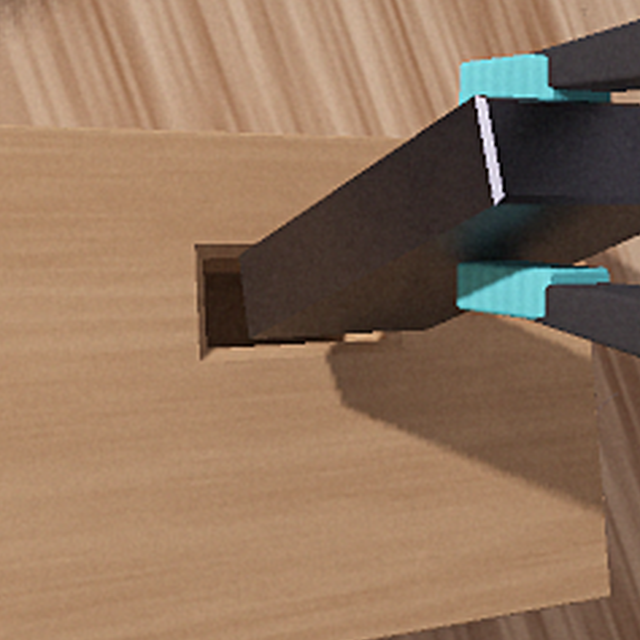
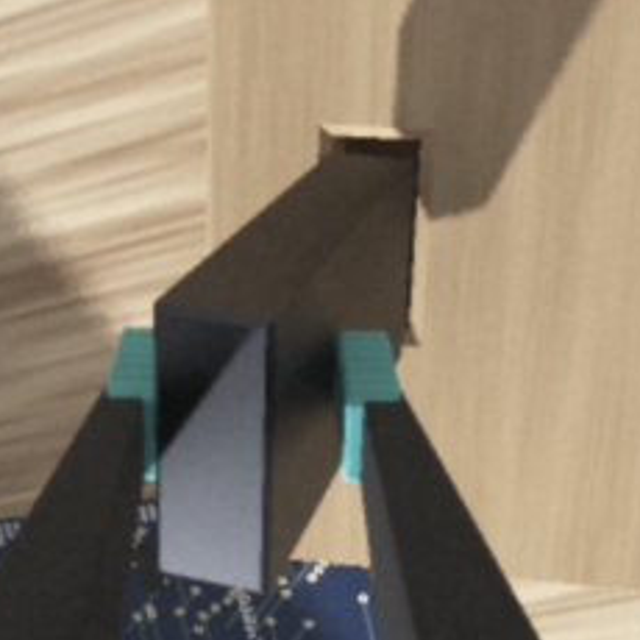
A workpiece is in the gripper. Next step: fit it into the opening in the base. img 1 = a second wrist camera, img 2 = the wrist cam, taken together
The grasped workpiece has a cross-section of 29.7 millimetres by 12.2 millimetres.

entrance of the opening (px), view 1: (302, 299)
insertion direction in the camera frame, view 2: [0.13, -0.32, 0.94]
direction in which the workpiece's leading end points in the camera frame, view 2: [0.31, -0.30, 0.90]
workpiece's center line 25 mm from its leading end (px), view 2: (320, 314)
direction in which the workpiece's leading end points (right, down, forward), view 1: [-0.49, 0.32, 0.81]
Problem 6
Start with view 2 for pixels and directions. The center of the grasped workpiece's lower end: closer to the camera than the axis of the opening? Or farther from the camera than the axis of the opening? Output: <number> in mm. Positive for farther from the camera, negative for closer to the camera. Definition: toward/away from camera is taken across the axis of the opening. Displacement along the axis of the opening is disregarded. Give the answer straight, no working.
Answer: -0.5
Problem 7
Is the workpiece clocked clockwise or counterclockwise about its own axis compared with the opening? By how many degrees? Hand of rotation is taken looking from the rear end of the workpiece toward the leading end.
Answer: 0°
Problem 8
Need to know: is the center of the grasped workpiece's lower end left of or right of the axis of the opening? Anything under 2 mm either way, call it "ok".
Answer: ok
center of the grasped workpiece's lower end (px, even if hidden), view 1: (333, 295)
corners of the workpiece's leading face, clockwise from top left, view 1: (241, 261), (408, 258), (419, 326), (251, 334)
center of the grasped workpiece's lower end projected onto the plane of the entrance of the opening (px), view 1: (305, 298)
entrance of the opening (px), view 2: (371, 238)
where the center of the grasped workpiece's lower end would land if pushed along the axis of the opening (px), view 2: (371, 235)
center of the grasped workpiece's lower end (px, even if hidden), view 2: (368, 254)
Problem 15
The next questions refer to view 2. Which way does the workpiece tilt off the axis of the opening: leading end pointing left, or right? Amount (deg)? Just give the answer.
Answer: 11° right
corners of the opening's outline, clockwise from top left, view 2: (331, 137), (421, 142), (409, 334), (324, 328)
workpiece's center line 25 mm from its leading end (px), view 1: (419, 248)
